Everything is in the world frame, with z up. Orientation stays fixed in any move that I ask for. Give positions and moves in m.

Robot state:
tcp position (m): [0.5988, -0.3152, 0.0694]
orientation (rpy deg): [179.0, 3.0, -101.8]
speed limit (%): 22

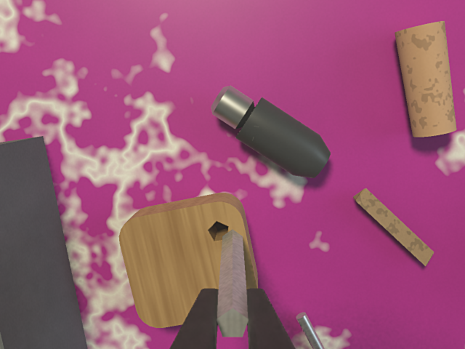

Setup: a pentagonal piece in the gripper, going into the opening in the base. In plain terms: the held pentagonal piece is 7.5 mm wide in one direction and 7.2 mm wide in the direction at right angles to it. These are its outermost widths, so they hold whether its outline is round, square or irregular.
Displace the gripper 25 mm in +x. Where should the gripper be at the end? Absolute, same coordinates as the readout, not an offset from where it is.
[0.6238, -0.3152, 0.0694]
